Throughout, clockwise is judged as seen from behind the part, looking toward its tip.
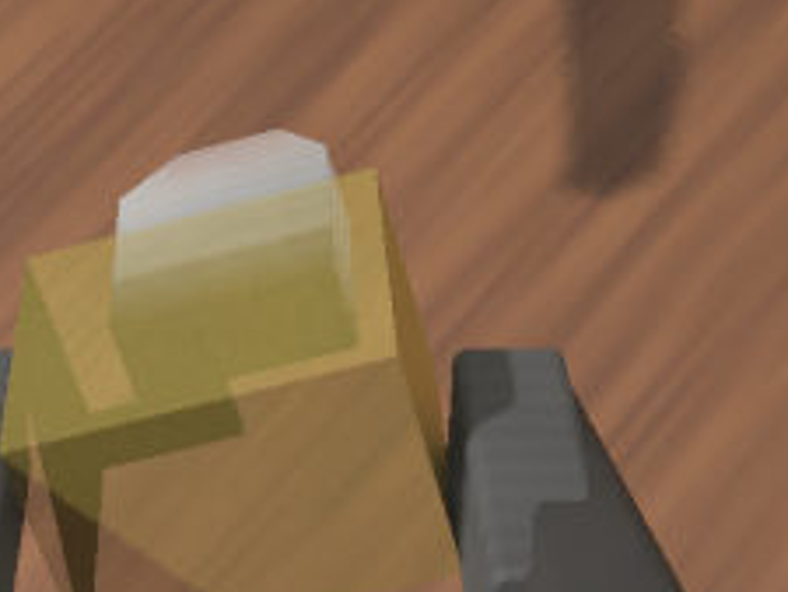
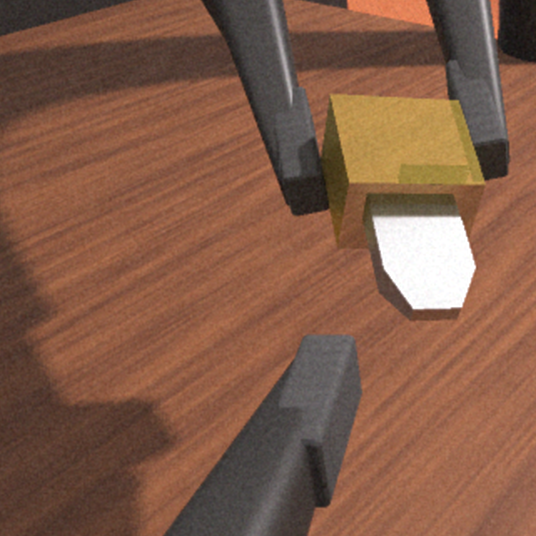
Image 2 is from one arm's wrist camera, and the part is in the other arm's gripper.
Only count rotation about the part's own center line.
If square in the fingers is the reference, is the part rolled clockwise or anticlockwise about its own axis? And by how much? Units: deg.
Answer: 17° anticlockwise
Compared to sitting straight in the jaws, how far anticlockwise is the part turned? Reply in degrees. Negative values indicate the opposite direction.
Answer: 17
